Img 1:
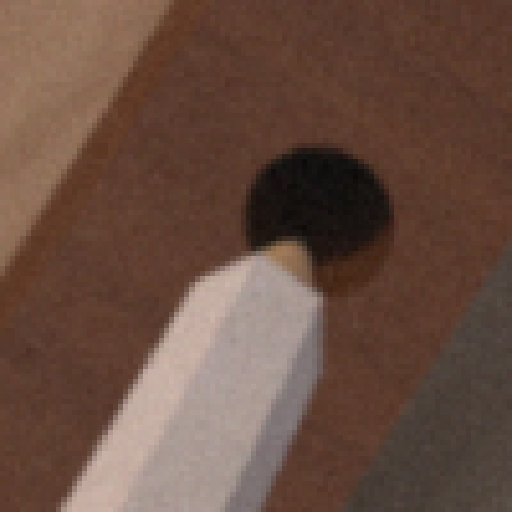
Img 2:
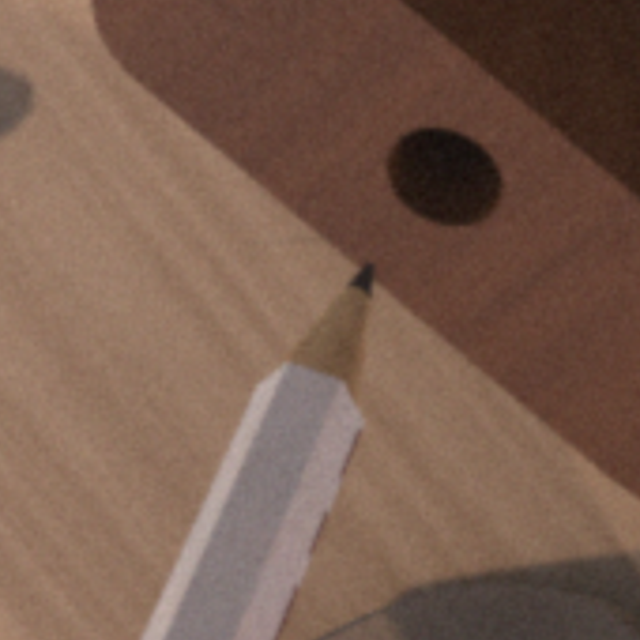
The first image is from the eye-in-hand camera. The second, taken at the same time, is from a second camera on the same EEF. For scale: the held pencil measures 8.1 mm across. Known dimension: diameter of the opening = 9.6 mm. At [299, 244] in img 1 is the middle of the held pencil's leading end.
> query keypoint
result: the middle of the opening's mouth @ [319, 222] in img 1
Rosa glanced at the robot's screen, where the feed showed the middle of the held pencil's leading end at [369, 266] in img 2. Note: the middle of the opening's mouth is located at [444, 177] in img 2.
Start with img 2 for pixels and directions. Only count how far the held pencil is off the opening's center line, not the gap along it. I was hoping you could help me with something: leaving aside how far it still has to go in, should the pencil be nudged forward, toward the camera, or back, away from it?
forward
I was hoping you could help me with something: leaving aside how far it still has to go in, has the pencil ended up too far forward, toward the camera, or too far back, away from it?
back
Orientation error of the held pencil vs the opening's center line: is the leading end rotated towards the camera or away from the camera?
Towards
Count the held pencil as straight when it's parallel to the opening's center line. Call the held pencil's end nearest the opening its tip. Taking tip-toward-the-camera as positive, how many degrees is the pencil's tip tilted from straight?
7 degrees
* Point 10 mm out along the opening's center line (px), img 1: [312, 279]
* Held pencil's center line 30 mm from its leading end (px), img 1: [201, 438]
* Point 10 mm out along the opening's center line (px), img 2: [412, 253]
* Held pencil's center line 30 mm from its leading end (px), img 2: [235, 581]
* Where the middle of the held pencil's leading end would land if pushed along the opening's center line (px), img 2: [409, 174]
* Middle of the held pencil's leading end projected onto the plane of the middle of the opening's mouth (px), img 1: [308, 177]
